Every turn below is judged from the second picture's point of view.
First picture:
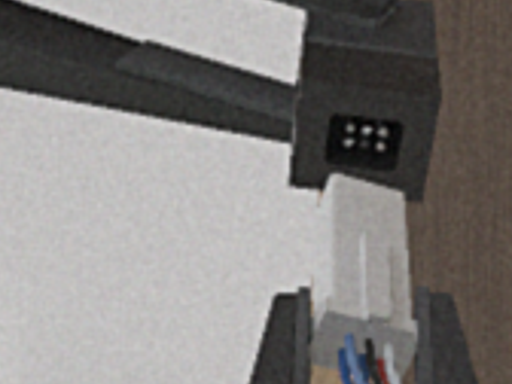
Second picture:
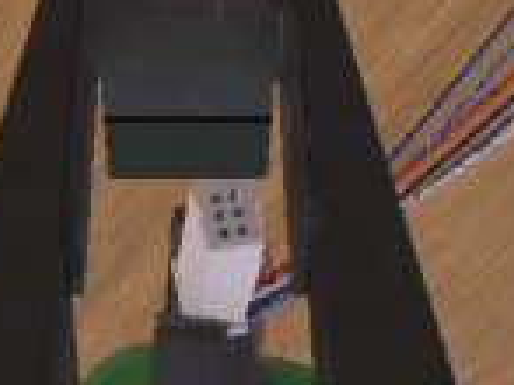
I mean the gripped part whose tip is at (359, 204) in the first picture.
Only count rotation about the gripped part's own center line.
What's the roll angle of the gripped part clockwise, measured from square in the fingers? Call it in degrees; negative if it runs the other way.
-20

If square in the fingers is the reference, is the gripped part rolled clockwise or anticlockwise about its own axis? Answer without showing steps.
anticlockwise

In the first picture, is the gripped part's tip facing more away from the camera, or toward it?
away
